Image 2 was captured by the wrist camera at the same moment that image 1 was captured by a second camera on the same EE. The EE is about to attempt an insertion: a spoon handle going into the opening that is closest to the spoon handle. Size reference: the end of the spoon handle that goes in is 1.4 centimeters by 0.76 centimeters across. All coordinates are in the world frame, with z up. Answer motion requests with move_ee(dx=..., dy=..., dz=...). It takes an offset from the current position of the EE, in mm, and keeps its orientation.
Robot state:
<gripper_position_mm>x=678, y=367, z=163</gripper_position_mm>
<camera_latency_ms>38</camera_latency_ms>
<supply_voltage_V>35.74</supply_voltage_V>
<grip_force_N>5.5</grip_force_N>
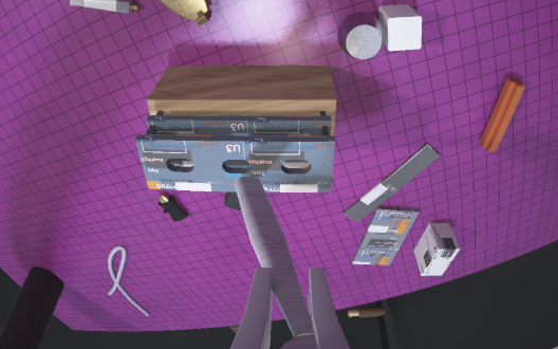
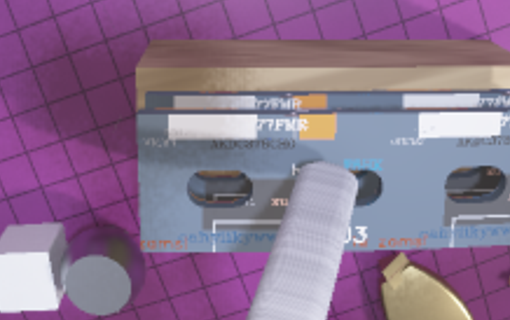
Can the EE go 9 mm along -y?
move_ee(dx=0, dy=-9, dz=0)

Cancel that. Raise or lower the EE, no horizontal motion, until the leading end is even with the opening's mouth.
move_ee(dx=0, dy=0, dz=-4)
